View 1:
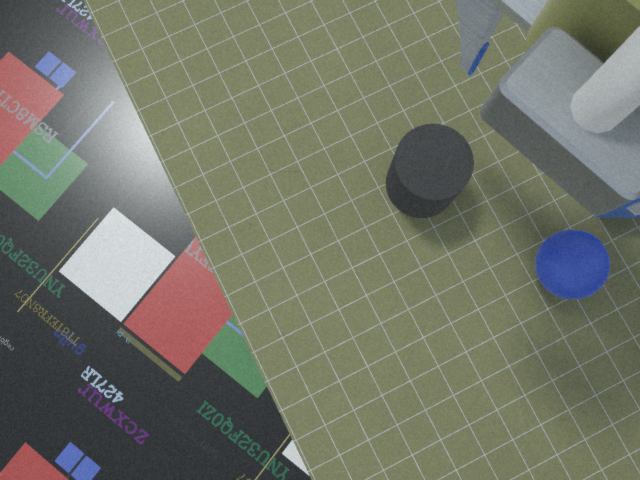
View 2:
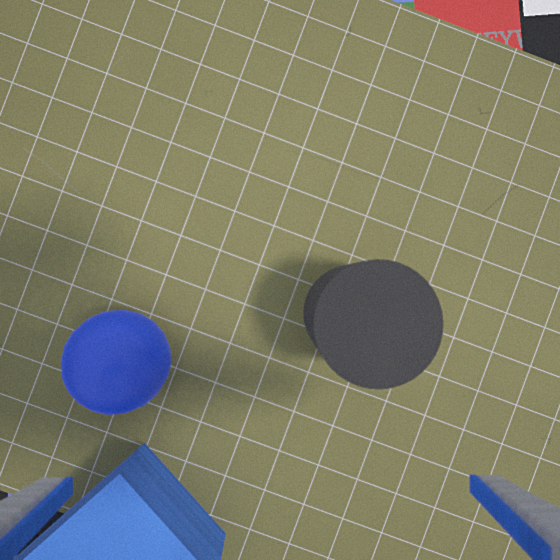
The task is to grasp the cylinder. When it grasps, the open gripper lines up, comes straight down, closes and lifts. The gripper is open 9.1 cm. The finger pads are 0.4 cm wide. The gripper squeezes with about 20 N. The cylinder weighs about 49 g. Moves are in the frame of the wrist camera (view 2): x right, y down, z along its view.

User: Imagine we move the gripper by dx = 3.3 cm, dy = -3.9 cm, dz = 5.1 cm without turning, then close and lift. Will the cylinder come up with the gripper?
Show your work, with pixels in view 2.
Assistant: Open fingertips: (240, 303) and (496, 303)
Their height above the table: 2.4 cm
Way in: clear.
The fingers overlap it by 1.9 cm from their tips.
Width at the pads: 3.9 cm
Once gripped, the pads press on it about 10° from head-on.
Weight: about 49 g
Center of mass: (363, 317), 0.5 cm horizontally from the middle of where it's gripped
The pads can hold that.
Answer: Yes.
